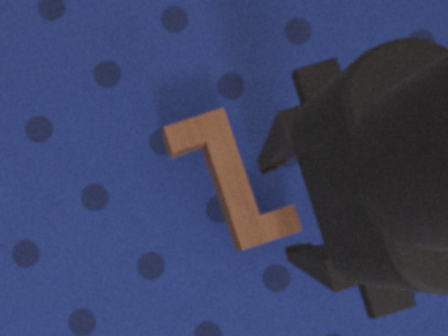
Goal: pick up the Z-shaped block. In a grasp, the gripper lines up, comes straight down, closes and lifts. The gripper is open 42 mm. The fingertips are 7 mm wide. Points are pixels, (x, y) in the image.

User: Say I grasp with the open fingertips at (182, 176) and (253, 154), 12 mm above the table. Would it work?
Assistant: Yes
